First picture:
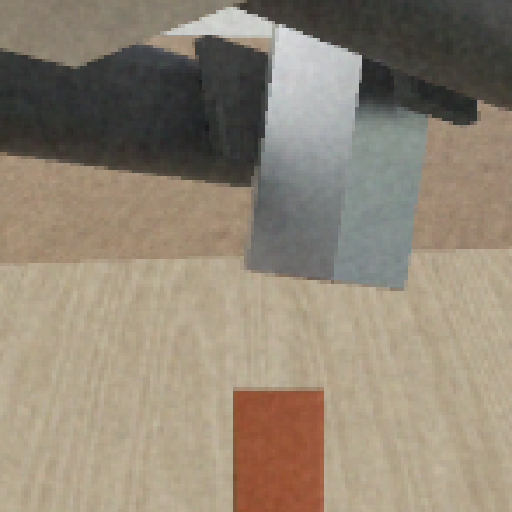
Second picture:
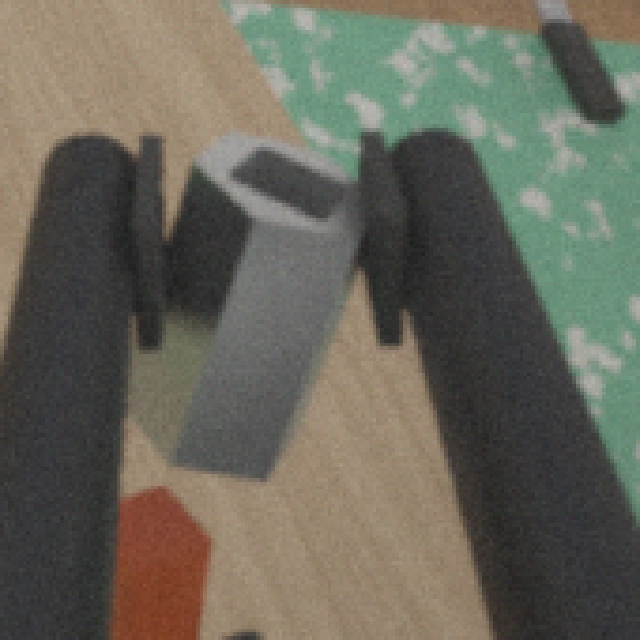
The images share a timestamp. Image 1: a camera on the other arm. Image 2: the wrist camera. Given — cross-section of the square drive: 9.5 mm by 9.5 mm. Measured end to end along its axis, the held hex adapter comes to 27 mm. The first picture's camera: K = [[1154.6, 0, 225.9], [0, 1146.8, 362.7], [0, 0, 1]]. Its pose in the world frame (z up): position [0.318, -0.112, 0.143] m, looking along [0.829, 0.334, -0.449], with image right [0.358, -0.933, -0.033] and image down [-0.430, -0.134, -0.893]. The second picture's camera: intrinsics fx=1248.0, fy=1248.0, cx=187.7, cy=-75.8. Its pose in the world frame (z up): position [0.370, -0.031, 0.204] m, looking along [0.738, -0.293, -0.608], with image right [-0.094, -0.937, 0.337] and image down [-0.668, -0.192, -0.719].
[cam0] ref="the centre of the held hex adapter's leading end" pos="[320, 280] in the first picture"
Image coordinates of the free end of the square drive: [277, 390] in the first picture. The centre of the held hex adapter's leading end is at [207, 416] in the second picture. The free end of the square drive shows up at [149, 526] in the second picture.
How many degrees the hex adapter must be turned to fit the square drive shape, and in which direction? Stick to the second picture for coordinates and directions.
33.2° clockwise
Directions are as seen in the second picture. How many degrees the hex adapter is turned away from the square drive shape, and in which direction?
33.2° counterclockwise
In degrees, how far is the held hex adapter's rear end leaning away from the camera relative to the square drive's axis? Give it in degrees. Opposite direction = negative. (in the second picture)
-1.6
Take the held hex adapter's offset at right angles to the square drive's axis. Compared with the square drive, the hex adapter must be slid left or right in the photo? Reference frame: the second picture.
Left
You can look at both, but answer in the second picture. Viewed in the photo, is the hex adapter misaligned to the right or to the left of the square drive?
Right
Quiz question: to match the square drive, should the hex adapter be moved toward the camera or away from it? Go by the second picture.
Toward it
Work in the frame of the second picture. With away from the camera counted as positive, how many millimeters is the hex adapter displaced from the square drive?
2 mm
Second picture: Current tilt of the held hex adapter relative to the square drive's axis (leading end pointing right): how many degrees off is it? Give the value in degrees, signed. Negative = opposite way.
-10.2
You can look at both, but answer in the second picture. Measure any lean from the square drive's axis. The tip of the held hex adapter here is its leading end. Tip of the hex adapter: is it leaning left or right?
Left.
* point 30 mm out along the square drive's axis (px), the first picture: [276, 117]
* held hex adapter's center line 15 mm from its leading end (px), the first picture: [338, 141]
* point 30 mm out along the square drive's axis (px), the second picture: [183, 255]
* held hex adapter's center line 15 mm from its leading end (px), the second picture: [252, 289]
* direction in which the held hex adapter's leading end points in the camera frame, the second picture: [-0.28, 0.92, 0.26]
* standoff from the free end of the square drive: 12 mm
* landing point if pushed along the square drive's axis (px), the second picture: [193, 519]
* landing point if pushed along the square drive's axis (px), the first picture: [320, 389]
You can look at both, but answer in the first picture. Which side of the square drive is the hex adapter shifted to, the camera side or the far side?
The camera side, 1 mm.
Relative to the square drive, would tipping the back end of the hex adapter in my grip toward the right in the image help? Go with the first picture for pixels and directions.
No
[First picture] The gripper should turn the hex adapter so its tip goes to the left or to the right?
So the tip goes to the right.
